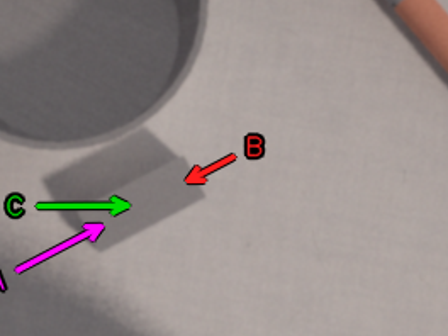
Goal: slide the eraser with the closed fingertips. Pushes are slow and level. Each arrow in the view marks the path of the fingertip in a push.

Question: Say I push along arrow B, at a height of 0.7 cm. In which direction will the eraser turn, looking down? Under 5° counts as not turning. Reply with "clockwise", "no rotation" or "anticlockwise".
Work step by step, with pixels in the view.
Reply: The push goes from [233, 157] to [188, 180].
In the view, it goes mostly left.
The center of mass is at [141, 205].
The push's line passes through the center of mass.
Pushing left, through the center of mass, slides it with almost no turn.
Answer: no rotation
